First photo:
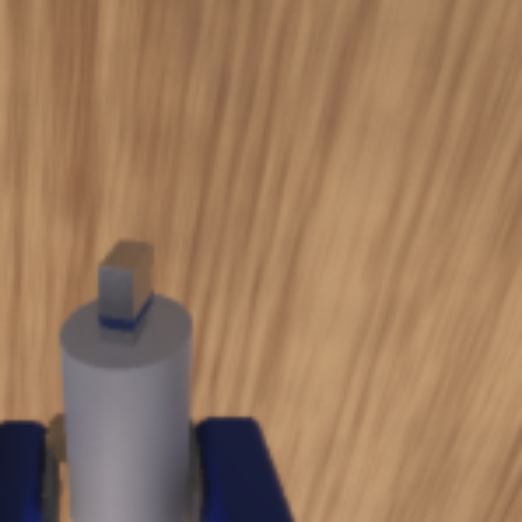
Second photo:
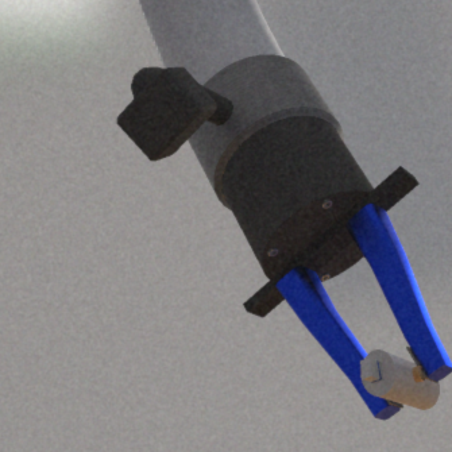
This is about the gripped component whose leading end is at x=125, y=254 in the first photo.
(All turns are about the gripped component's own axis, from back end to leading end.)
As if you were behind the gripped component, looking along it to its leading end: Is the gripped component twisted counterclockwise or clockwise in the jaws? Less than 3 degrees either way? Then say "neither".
Counterclockwise
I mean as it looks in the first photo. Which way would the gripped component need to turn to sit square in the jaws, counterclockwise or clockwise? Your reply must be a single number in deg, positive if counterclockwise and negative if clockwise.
19
